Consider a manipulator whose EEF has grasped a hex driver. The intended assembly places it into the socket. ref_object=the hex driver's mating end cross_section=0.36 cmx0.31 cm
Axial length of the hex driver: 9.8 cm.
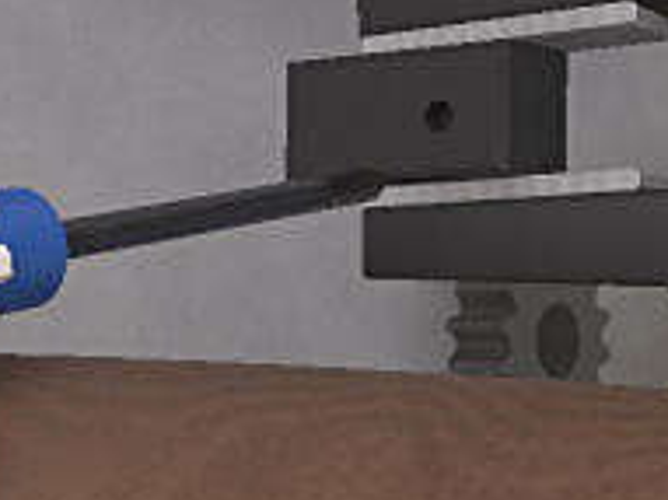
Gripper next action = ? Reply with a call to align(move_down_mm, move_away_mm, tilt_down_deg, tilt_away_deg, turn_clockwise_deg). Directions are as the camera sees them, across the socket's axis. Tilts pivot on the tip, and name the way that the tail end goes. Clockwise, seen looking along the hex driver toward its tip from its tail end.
align(-8.4, 4.9, -9, -1, -12)

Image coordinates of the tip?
[371, 184]

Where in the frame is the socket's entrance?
[438, 116]

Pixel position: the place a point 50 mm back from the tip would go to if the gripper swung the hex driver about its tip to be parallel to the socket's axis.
[70, 152]

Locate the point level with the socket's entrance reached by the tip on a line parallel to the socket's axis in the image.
[464, 194]
